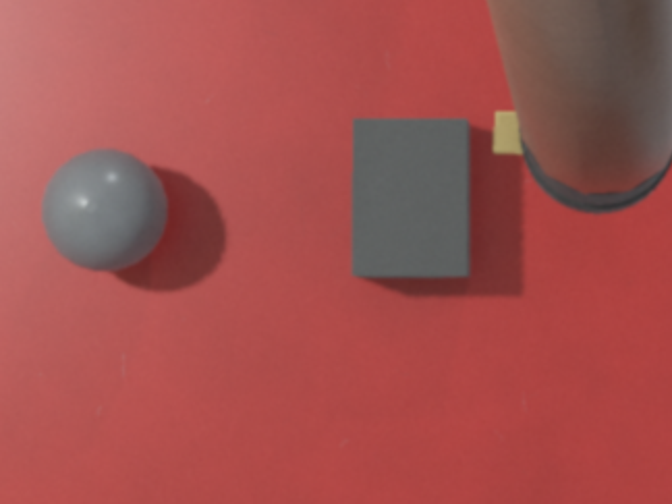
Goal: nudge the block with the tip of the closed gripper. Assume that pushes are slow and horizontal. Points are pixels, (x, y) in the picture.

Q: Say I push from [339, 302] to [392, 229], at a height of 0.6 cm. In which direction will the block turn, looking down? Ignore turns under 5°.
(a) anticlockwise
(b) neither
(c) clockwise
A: b

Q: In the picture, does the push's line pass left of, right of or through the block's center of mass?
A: Through it

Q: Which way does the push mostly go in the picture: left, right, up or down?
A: up
